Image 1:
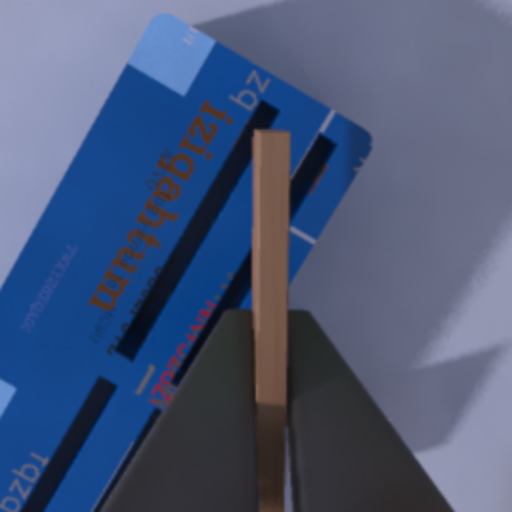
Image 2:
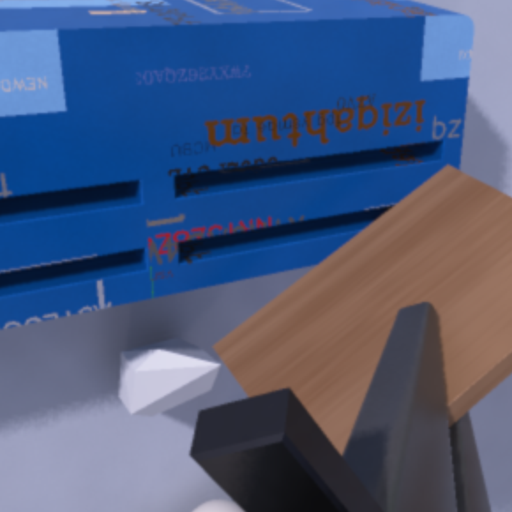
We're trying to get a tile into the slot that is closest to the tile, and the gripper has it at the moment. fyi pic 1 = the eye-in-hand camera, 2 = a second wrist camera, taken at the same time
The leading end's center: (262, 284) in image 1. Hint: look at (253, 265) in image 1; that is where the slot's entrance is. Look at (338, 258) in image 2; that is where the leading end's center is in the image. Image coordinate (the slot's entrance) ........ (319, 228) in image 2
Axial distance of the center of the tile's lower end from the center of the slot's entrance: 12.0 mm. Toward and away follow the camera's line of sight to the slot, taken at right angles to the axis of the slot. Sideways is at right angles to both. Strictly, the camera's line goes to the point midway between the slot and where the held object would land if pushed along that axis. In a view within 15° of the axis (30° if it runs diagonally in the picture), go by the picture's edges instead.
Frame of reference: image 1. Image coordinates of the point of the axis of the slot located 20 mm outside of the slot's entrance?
(256, 281)
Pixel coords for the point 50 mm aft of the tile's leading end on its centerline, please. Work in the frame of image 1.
(270, 341)
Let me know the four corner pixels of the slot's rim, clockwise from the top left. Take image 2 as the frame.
(179, 243), (438, 198), (436, 216), (180, 263)
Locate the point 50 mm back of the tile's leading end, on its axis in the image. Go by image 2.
(467, 365)
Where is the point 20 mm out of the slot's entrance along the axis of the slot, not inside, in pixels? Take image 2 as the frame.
(360, 261)
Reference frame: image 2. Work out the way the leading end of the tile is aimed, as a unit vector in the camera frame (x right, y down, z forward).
[-0.50, -0.38, 0.78]
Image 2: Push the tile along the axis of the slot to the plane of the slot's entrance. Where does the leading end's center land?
(315, 239)
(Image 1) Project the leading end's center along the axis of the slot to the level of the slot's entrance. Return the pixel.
(260, 275)
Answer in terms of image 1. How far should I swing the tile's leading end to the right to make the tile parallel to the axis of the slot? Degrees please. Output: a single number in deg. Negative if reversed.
-1
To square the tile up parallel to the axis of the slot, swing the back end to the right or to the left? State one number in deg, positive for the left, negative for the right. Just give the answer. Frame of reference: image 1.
-1
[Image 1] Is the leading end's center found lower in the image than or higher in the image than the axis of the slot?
Lower
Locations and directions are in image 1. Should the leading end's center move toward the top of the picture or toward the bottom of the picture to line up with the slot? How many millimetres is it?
Up, 2.3 mm
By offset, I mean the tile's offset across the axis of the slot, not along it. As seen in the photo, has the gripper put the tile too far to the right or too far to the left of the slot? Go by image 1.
It has put it too far to the right.
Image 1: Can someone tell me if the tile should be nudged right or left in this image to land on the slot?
It should be nudged left.
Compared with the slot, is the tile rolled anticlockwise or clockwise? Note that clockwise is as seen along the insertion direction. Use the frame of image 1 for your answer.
Anticlockwise
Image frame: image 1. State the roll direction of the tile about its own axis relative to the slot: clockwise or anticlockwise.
Anticlockwise
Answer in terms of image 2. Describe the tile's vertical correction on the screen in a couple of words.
Move it up
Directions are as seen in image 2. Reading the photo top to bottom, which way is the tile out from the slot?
Toward the bottom
